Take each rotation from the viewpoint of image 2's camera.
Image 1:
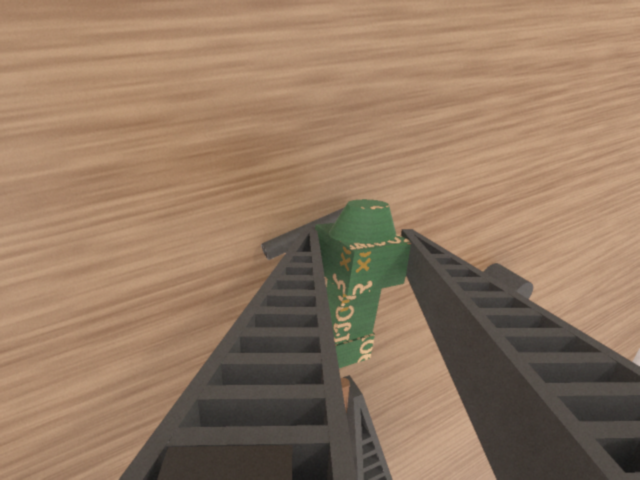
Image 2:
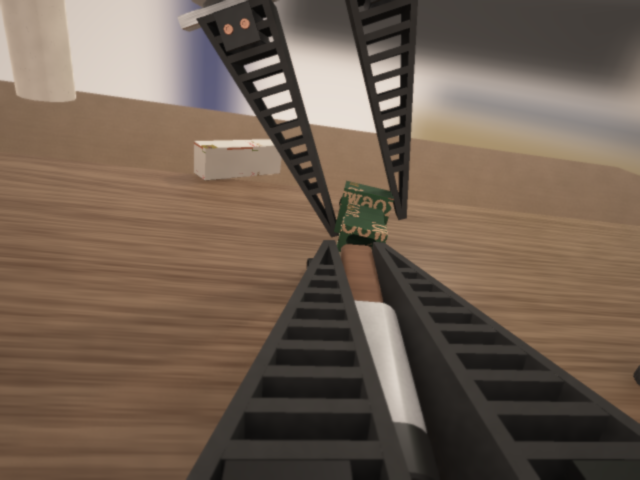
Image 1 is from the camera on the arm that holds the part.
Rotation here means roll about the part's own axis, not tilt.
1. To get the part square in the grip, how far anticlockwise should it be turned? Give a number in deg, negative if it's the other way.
28

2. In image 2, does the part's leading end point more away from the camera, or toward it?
Toward
